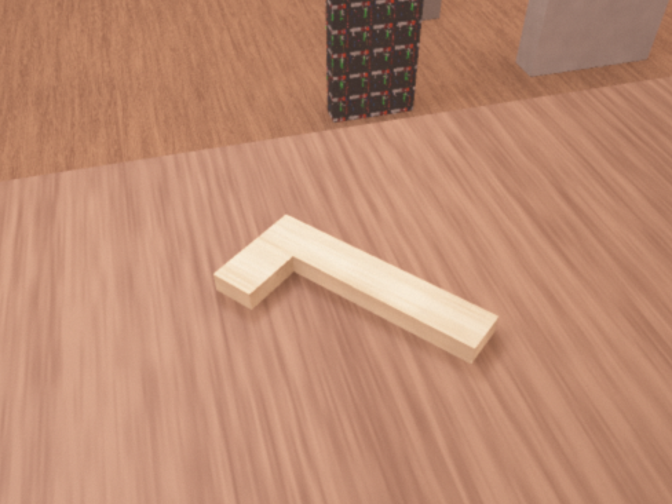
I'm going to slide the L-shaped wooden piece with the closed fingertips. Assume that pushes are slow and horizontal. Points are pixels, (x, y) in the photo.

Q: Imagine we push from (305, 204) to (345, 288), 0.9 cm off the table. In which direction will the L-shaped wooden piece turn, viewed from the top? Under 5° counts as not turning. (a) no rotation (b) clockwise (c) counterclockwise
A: c
